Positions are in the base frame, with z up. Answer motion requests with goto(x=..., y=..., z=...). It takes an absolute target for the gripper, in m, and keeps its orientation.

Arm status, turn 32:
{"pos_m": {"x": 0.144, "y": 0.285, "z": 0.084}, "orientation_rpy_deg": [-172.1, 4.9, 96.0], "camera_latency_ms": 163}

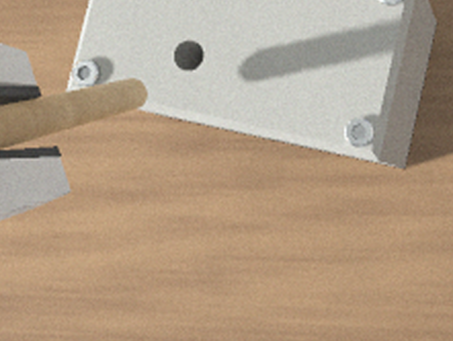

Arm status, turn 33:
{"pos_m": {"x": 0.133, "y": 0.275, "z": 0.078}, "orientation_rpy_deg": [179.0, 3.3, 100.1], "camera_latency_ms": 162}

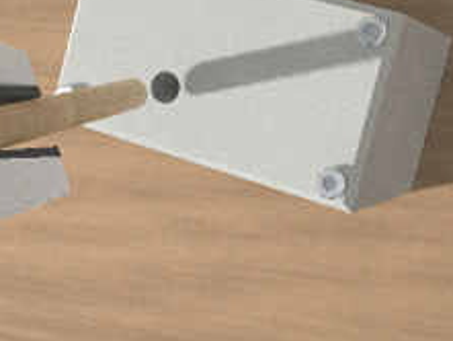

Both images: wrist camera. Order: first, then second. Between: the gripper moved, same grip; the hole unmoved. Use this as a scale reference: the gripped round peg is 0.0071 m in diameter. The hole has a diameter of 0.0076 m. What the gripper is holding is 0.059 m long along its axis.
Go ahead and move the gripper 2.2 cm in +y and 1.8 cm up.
goto(x=0.133, y=0.297, z=0.096)

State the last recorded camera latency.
162 ms

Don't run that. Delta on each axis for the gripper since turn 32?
{"x": -0.011, "y": -0.010, "z": -0.006}
